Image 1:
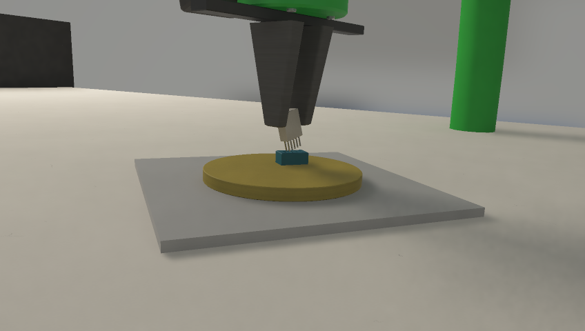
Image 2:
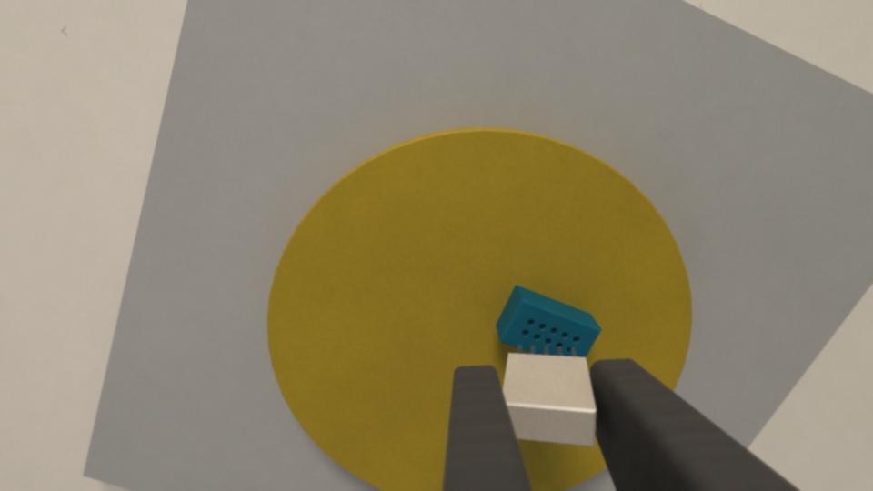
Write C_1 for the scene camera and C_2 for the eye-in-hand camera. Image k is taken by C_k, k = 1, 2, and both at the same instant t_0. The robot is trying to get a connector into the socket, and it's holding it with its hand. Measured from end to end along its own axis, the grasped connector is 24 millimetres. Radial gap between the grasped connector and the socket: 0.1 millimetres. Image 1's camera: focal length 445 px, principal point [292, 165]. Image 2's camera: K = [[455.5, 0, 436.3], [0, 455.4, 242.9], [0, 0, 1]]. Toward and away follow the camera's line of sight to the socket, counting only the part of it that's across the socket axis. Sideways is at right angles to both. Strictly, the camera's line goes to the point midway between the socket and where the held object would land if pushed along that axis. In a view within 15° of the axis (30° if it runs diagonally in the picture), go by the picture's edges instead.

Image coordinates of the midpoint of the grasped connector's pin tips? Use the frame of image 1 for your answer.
[293, 148]
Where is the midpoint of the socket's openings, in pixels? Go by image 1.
[292, 151]
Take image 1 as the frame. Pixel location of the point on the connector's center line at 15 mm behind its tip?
[289, 124]
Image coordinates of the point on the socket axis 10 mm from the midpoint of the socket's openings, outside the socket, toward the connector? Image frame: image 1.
[292, 135]
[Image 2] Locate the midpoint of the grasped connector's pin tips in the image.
[545, 353]
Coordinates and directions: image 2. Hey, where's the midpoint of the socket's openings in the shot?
[551, 336]
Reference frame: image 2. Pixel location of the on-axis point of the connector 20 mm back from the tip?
[546, 411]
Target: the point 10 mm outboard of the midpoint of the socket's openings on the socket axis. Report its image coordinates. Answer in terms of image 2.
[564, 364]
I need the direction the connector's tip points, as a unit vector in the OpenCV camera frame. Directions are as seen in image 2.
[0.22, -0.22, 0.95]
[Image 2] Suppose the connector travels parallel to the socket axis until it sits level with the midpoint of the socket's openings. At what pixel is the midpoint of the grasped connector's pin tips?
[543, 347]
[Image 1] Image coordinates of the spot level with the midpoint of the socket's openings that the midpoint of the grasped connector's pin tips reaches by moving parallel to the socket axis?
[293, 152]
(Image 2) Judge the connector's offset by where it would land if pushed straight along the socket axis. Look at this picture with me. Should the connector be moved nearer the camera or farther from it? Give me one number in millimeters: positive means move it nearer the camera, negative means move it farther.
+2 mm
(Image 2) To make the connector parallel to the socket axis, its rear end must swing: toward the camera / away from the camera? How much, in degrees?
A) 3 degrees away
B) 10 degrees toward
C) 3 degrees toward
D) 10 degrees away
D
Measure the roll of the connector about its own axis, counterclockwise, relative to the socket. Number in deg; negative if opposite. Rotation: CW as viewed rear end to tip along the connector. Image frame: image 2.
25
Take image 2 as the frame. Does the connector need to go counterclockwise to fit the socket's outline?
No
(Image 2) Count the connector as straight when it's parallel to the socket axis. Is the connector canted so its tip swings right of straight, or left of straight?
Right
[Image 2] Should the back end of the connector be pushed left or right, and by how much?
Right, 9°
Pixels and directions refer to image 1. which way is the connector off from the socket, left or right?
right
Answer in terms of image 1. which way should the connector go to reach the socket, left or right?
left
